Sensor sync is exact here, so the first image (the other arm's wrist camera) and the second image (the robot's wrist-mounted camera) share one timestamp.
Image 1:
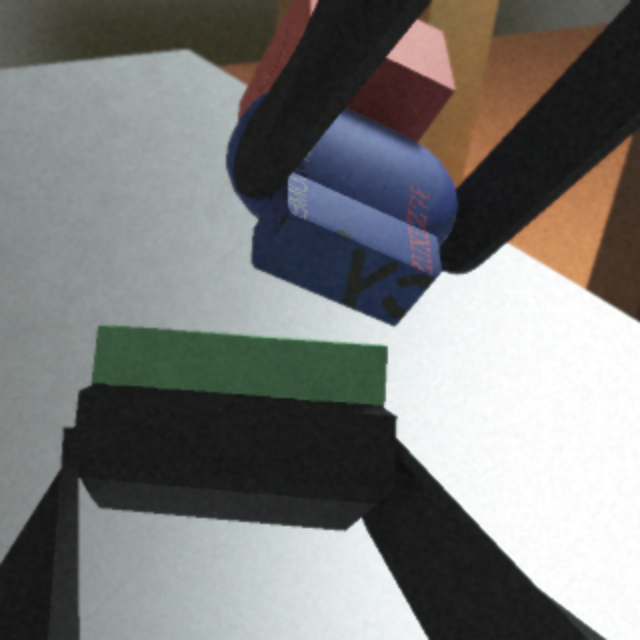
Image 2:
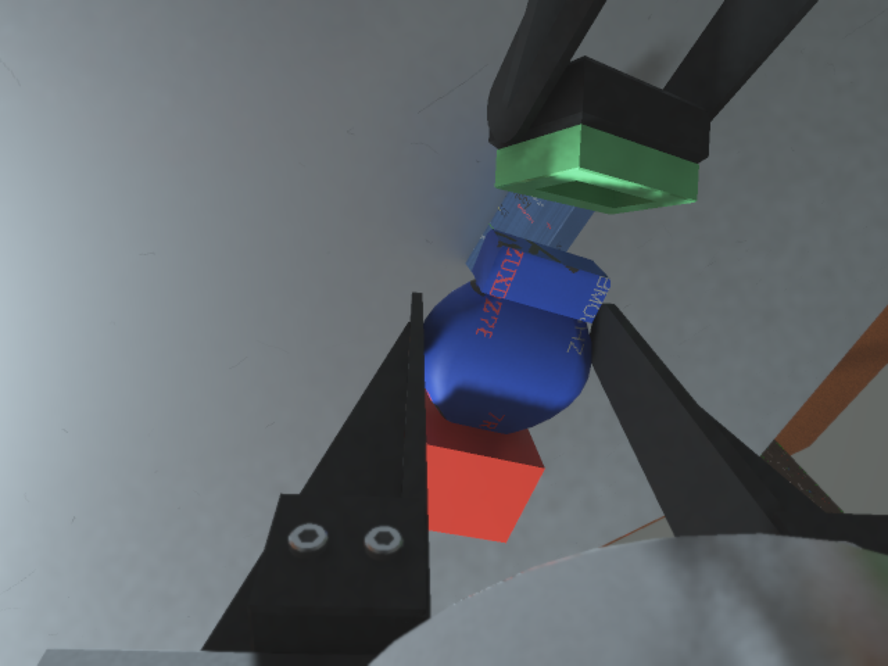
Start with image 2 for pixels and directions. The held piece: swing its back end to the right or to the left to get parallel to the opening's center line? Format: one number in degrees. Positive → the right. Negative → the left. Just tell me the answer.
21.3
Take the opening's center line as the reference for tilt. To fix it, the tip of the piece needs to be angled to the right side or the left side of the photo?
It needs to be angled to the left side.
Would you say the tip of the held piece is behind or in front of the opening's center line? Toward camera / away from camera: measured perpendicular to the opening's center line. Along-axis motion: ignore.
in front
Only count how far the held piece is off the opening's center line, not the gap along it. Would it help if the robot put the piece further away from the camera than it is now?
Yes
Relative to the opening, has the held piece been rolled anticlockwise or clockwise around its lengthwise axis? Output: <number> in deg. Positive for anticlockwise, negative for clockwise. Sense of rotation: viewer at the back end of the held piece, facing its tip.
22.3
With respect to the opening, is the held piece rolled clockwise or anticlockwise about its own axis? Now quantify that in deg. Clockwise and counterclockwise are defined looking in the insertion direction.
anticlockwise, 22.3°
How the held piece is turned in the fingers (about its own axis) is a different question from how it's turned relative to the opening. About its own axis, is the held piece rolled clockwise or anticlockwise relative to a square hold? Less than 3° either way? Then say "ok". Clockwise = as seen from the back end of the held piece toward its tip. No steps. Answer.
clockwise
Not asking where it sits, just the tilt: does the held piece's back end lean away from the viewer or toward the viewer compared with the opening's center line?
away
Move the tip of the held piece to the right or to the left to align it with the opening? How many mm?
right, 10 mm
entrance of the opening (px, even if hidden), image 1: [236, 363]
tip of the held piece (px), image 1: [345, 272]
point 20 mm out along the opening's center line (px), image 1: [245, 249]
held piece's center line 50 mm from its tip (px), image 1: [338, 121]
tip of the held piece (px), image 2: [550, 253]
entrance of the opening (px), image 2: [596, 195]
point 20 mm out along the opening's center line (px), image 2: [592, 276]
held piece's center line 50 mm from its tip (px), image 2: [473, 426]
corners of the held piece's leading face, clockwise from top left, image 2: [492, 228], [592, 260], [610, 278], [503, 246]
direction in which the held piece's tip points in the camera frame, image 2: [0.34, -0.85, -0.40]
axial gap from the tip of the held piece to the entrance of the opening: 16 mm
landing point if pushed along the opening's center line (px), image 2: [554, 182]
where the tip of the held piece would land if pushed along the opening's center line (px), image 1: [339, 367]
